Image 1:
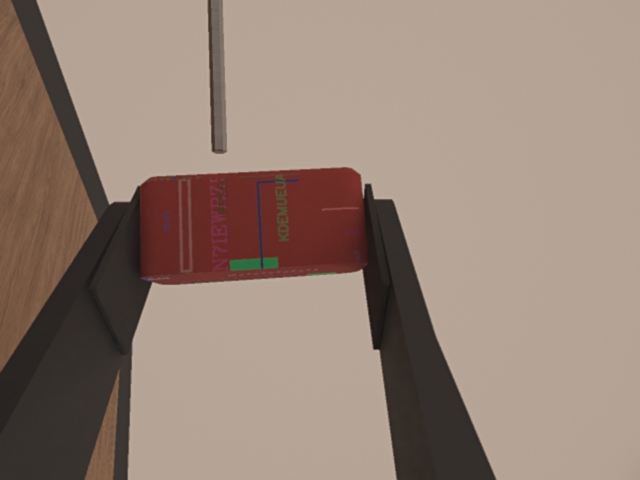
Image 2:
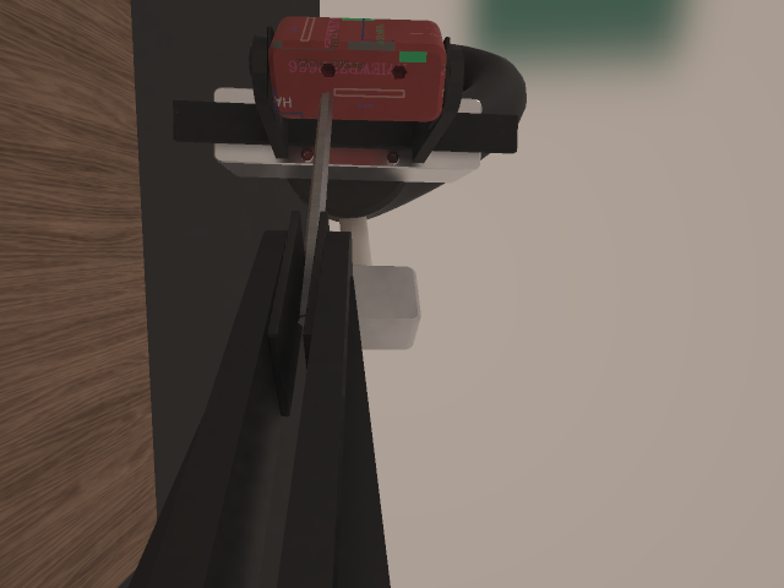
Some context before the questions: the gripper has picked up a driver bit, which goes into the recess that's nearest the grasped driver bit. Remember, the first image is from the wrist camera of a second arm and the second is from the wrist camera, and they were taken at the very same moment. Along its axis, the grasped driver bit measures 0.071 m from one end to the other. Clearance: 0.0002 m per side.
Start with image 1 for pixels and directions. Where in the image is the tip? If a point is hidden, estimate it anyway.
(219, 152)
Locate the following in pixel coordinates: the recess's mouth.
(222, 190)
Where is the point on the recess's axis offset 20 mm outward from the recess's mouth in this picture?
(219, 107)
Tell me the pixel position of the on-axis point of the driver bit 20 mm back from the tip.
(216, 64)
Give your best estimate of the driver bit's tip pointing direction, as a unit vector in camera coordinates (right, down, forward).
[0.05, 0.99, -0.09]
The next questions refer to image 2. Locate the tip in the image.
(326, 97)
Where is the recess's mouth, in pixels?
(328, 70)
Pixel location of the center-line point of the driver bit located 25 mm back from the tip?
(321, 157)
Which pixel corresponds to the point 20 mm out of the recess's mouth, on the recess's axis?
(321, 105)
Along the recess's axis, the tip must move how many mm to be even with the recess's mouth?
7.6 mm
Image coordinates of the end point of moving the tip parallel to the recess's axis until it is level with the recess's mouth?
(329, 85)
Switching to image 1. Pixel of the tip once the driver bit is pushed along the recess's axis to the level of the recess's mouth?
(220, 186)
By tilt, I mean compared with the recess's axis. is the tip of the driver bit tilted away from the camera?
yes
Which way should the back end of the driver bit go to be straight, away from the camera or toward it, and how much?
Away from the camera, 5 degrees.
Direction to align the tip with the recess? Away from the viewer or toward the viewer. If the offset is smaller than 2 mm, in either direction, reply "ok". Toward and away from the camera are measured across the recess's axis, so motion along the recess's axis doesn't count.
away
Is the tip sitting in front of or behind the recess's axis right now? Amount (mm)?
3.7 mm in front
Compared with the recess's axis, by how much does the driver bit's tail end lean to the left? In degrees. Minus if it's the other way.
0
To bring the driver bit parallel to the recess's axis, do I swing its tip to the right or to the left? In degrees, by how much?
0°
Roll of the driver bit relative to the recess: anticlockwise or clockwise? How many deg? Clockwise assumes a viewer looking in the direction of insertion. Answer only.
6° anticlockwise
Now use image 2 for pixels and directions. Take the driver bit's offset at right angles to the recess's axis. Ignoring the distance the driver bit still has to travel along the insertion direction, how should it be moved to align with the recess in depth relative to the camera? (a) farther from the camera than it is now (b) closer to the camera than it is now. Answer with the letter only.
b
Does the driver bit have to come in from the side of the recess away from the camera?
Yes
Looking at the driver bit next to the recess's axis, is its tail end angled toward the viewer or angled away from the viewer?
away
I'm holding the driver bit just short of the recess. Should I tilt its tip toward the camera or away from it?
Away from the camera.
